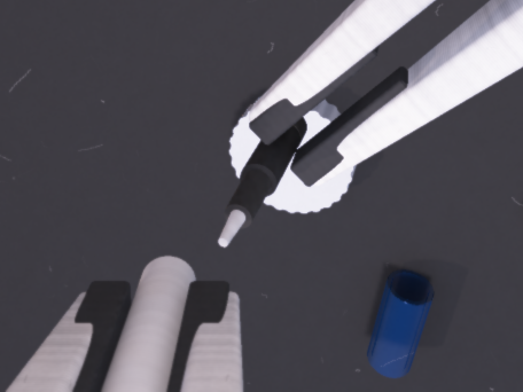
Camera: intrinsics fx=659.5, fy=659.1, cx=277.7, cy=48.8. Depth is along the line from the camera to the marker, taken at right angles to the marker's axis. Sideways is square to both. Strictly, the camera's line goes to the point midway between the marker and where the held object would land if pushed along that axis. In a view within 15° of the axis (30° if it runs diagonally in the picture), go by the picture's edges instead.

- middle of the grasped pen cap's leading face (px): (168, 280)
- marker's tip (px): (223, 242)
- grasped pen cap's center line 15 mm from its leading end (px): (154, 330)
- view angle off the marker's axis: 46°
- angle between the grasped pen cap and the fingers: 0°
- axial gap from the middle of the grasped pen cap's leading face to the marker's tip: 11.1 mm
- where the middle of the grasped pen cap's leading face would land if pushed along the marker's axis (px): (193, 240)
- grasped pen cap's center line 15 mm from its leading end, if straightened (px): (128, 343)
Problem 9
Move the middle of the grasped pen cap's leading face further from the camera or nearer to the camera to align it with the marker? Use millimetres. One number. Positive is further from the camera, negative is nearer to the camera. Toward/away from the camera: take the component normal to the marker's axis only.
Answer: -3.9
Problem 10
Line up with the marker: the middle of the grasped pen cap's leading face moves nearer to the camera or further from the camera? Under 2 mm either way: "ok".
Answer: nearer
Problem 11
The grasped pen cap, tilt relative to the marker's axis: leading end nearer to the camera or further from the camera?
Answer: further
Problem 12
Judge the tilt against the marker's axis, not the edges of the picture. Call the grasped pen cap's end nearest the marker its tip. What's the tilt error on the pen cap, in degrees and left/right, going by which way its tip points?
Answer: 10° left
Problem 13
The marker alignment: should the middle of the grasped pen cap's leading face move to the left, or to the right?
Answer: right
